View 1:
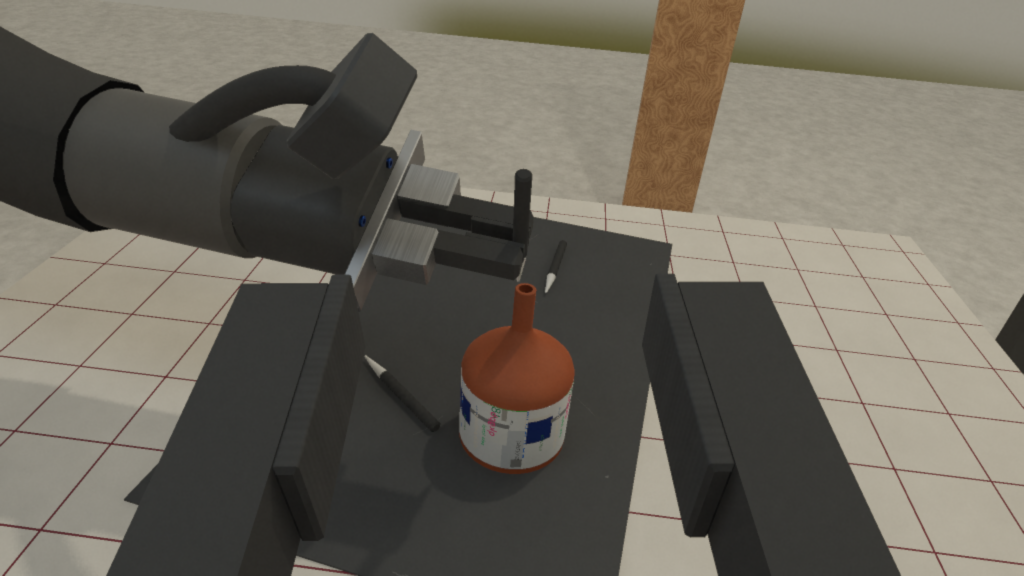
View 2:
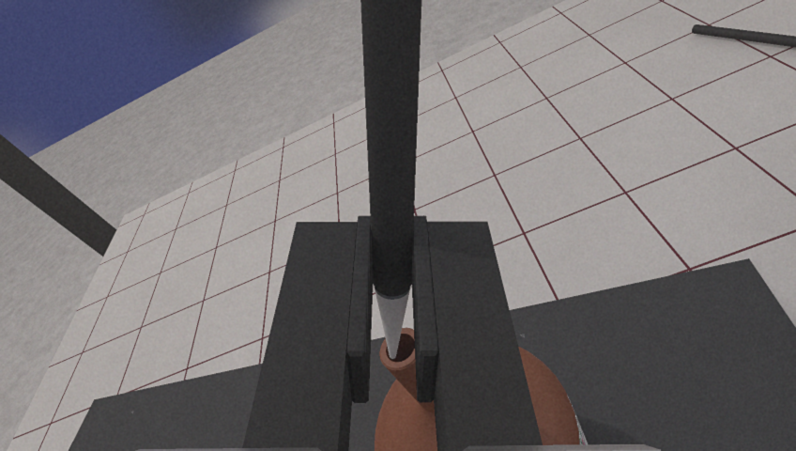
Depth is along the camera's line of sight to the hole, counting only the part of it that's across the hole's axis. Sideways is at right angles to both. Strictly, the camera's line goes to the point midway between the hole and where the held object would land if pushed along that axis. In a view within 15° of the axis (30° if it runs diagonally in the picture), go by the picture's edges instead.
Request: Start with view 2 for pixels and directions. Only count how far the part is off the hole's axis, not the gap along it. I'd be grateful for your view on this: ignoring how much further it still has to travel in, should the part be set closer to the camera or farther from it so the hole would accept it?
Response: farther

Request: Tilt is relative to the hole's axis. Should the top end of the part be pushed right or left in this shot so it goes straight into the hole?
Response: Left.

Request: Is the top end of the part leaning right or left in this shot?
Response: Right.

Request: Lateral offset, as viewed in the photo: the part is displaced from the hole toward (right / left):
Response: Left

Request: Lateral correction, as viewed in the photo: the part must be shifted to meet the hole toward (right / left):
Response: Right

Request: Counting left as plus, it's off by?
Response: 2.4 mm
